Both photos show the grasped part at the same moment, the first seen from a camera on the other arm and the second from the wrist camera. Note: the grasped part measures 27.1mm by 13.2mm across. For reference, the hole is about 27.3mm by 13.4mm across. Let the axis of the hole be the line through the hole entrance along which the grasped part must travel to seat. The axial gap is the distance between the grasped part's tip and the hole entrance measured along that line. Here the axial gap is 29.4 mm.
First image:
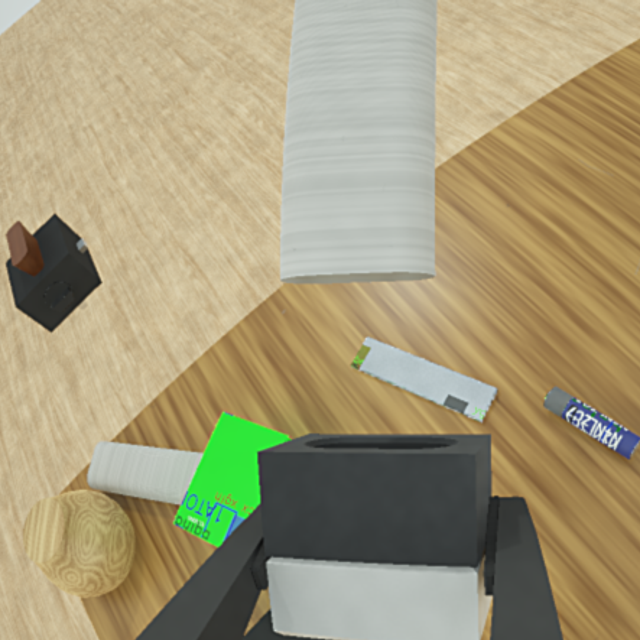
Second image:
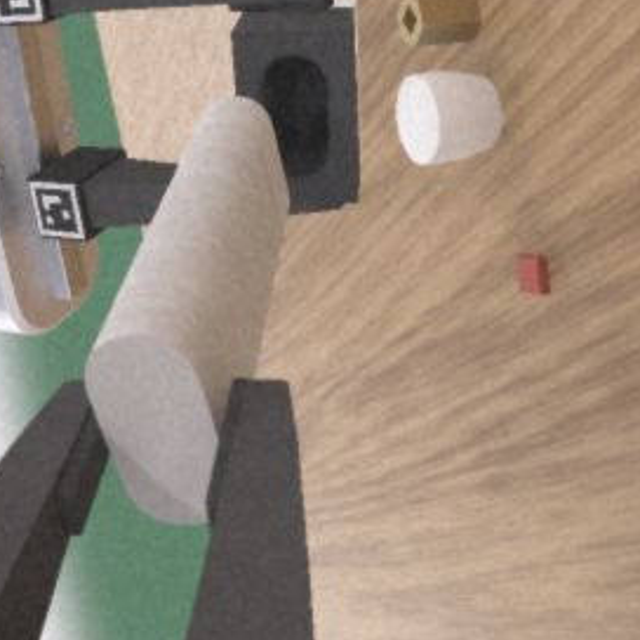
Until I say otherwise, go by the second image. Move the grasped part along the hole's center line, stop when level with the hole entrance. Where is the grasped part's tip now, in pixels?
[263, 113]

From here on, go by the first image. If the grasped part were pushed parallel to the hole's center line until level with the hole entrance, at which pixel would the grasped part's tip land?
[360, 448]

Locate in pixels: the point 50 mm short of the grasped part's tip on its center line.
[364, 21]

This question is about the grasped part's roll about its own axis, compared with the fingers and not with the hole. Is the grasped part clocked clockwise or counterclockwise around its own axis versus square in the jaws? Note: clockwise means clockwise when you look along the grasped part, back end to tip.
counterclockwise

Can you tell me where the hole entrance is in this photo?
[380, 442]

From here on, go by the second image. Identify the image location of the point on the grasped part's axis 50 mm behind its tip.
[202, 300]

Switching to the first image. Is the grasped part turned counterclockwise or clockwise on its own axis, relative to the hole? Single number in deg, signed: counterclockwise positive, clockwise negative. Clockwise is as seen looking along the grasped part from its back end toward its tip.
9

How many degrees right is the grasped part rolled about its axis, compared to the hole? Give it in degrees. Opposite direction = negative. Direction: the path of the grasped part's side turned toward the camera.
9

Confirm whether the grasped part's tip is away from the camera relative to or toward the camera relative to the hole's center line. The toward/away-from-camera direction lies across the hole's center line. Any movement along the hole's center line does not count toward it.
toward

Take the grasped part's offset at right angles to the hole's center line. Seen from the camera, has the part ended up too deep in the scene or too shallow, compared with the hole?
Too shallow

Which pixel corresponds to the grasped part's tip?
[356, 278]

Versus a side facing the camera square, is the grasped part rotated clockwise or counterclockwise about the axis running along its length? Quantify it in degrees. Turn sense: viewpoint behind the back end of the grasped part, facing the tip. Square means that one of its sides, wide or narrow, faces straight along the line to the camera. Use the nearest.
clockwise, 9°

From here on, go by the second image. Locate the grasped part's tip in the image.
[245, 165]

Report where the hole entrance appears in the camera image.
[296, 119]

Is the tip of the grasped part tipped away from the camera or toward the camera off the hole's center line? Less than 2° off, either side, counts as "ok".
ok
